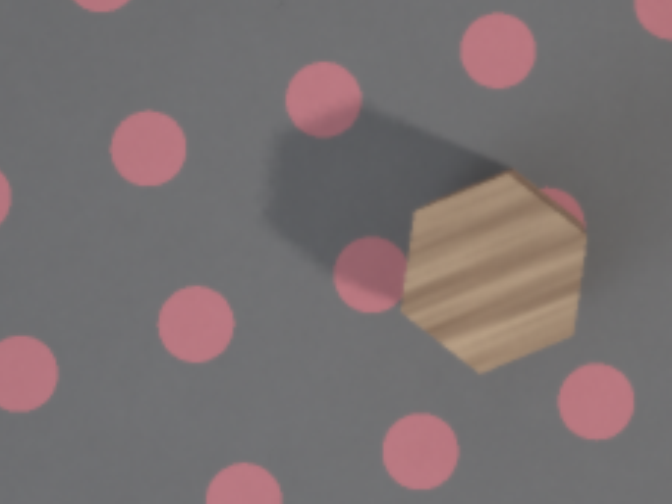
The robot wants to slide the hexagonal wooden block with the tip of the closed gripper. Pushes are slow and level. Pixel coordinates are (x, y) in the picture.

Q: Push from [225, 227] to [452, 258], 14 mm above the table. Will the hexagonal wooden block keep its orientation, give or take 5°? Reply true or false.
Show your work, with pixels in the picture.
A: In the picture, it goes mostly right.
The center of mass is at [497, 263].
The push's line passes through the center of mass.
Pushing right, through the center of mass, slides it with almost no turn.
Answer: true
